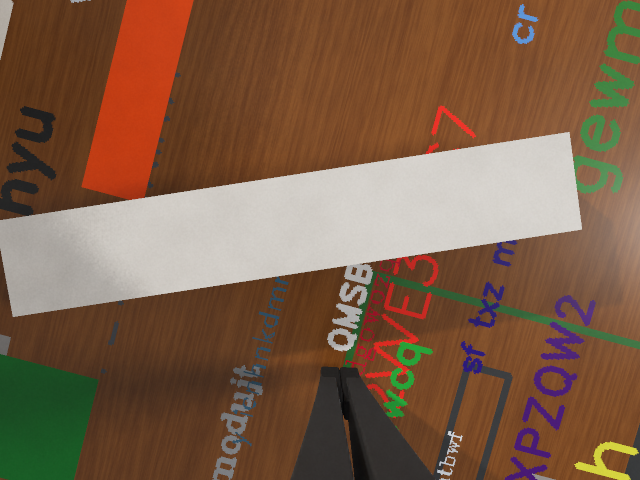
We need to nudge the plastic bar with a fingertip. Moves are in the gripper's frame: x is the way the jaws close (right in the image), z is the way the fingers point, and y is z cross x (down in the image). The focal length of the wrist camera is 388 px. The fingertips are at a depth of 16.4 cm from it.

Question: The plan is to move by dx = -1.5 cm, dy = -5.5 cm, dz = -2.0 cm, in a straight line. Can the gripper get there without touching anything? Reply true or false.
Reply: false

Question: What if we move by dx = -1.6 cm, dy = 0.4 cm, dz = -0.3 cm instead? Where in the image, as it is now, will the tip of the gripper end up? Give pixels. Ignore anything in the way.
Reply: (300, 386)
